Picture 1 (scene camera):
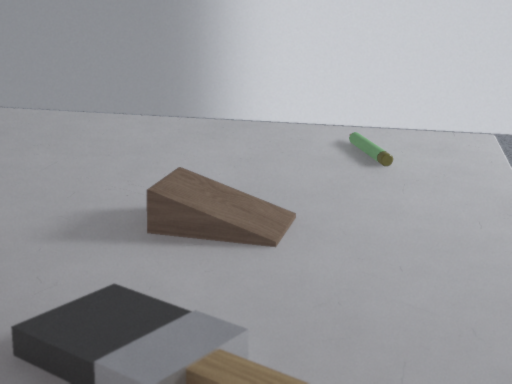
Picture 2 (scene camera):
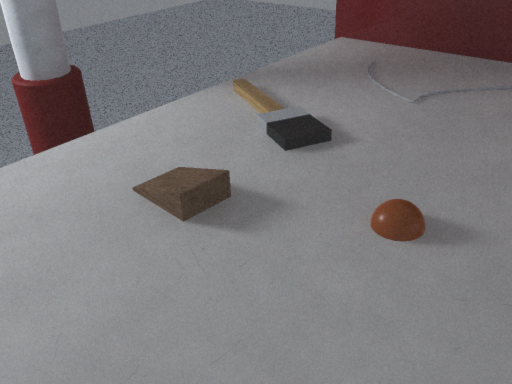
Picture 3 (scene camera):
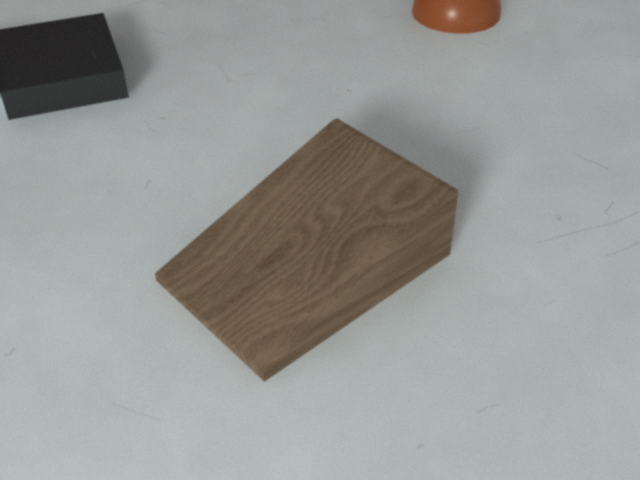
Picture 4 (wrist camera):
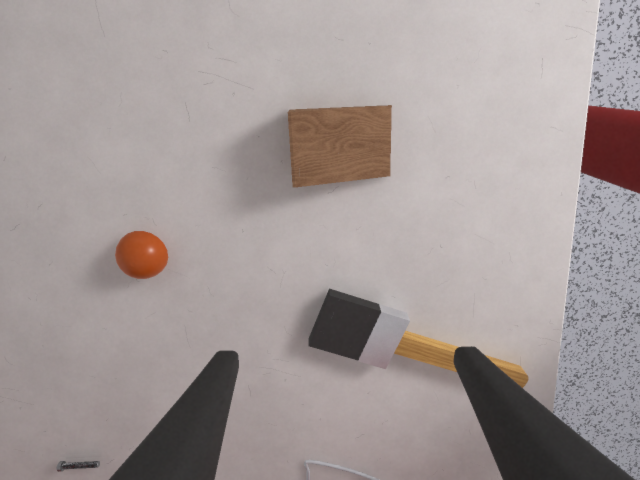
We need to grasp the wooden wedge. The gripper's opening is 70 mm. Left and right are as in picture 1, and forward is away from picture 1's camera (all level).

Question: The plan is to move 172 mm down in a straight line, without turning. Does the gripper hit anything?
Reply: No.
